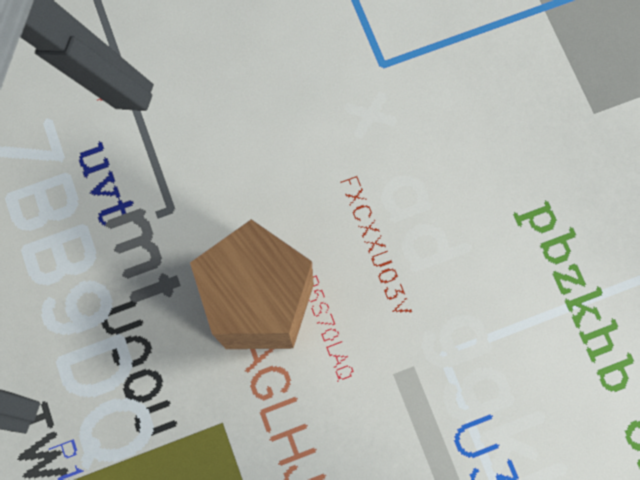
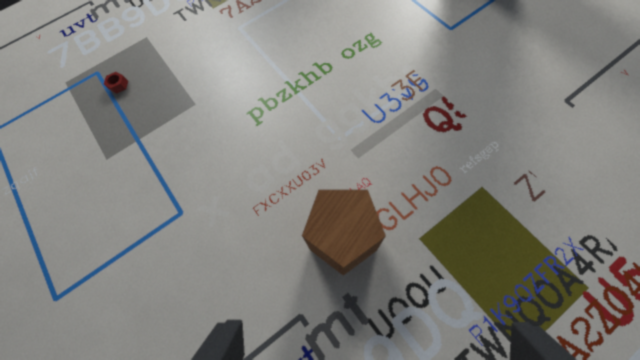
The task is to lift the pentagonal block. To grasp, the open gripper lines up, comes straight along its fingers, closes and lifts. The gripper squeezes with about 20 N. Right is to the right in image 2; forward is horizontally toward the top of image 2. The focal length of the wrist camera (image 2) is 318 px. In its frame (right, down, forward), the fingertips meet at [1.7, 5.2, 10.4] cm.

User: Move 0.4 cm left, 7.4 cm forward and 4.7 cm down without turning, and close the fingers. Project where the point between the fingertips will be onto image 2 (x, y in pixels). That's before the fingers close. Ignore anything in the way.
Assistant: [350, 181]

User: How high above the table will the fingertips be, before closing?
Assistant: 1.8 cm

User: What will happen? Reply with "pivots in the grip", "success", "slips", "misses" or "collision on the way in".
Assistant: success
